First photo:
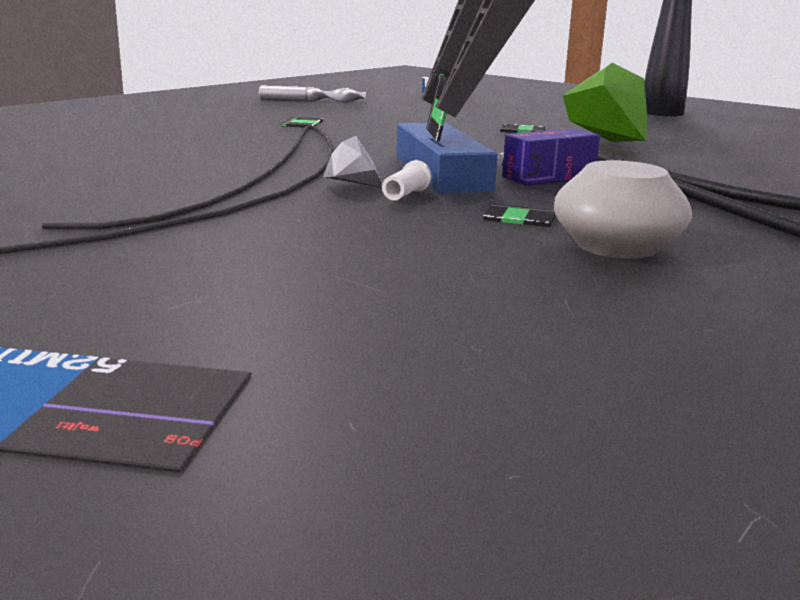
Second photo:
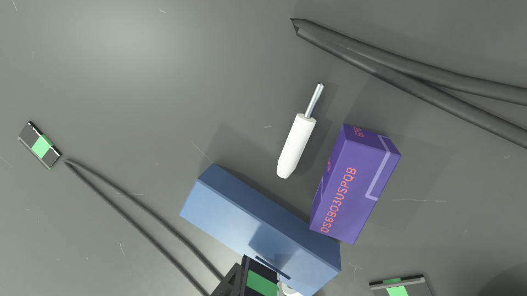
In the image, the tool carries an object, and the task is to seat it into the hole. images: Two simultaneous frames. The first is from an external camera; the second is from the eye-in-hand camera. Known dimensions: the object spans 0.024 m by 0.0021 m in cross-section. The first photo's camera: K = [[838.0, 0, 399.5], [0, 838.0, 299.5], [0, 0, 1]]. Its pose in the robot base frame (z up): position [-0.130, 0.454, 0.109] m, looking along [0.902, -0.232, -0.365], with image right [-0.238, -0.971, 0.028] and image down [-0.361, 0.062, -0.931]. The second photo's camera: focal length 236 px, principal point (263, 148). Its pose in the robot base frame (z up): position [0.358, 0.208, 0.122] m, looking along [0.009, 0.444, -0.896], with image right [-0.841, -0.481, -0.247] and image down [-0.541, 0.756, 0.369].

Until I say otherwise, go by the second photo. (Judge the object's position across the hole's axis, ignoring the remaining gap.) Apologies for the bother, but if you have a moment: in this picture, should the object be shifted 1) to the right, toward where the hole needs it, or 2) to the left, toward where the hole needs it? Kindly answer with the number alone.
1
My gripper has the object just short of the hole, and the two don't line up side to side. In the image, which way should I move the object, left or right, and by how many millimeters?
Right, 7.1 mm
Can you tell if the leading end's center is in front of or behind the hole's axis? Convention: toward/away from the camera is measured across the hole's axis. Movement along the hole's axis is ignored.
In front
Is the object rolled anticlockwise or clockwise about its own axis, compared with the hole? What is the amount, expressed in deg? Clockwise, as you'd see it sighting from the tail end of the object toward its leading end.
Clockwise, 1.1 deg
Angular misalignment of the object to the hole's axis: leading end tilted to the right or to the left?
Left
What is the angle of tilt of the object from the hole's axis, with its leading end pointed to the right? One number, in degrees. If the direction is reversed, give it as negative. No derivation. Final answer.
-9.0
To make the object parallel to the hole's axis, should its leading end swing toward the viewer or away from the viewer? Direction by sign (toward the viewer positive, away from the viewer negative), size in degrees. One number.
7.6
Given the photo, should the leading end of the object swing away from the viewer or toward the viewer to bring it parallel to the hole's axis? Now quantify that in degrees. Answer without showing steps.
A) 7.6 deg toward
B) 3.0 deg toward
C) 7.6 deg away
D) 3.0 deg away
A
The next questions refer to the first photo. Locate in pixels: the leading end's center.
(432, 135)
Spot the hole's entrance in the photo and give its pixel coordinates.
(436, 142)
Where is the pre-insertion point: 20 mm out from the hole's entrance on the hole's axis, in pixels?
(438, 106)
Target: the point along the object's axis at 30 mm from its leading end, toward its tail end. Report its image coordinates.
(445, 82)
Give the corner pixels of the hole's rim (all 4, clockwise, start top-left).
(428, 138), (432, 138), (445, 146), (440, 147)
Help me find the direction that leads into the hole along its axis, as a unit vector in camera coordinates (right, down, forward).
[-0.03, 0.93, 0.37]
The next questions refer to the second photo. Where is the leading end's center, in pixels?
(261, 265)
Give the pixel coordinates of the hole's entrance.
(272, 267)
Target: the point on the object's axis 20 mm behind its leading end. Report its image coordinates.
(257, 295)
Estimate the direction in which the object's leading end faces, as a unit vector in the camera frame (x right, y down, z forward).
[0.07, -0.29, 0.96]
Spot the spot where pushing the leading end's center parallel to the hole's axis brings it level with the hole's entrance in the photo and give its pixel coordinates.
(262, 261)
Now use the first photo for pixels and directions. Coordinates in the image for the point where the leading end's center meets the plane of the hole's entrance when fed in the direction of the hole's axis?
(432, 140)
